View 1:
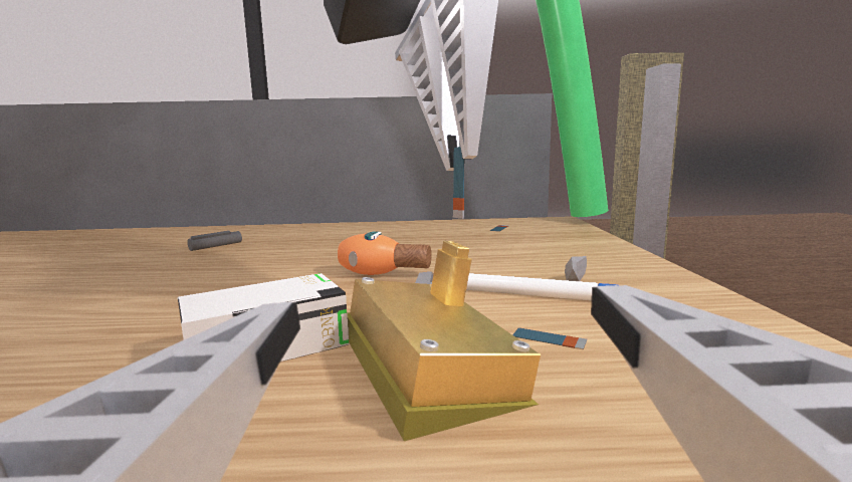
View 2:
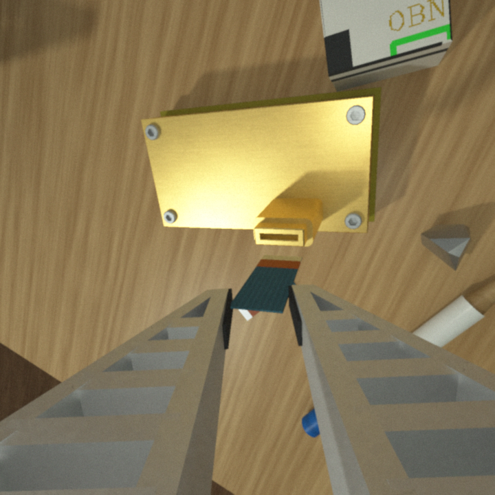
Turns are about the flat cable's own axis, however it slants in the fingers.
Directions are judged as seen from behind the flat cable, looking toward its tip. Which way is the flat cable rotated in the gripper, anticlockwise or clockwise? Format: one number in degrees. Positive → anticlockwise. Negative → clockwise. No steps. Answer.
-2
